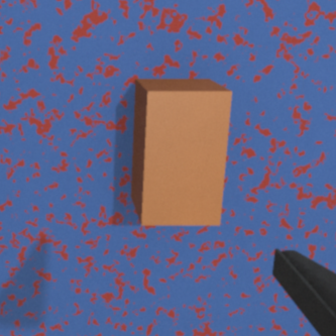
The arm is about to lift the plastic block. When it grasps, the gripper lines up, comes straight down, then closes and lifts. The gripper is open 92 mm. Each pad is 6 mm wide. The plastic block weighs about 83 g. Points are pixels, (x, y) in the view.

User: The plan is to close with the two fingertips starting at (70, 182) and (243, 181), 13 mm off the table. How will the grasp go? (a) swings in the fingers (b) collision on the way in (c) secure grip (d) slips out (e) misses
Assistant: c
